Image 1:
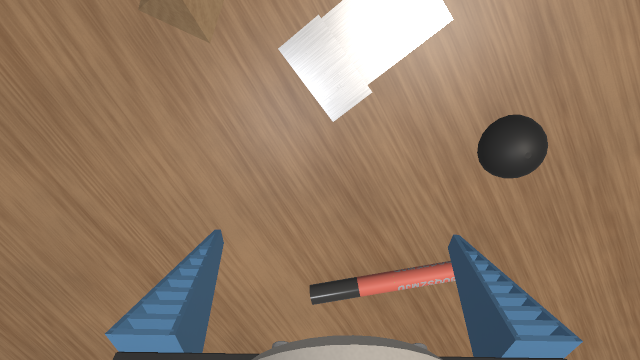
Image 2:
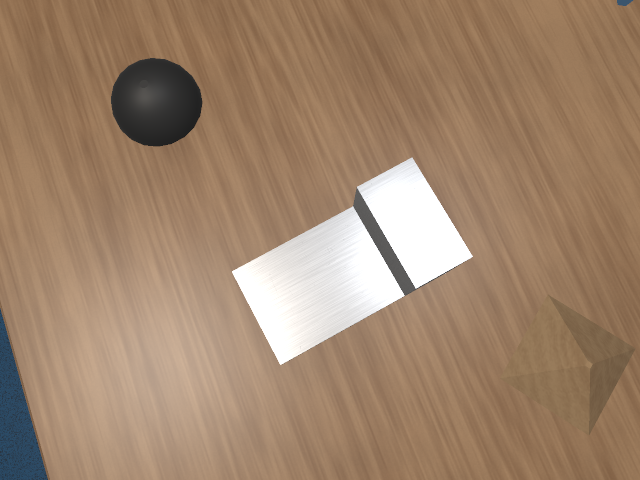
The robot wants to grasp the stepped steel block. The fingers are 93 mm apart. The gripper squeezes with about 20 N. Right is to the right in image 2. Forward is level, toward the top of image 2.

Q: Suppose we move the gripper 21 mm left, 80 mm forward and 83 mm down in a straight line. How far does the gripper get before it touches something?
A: All the way
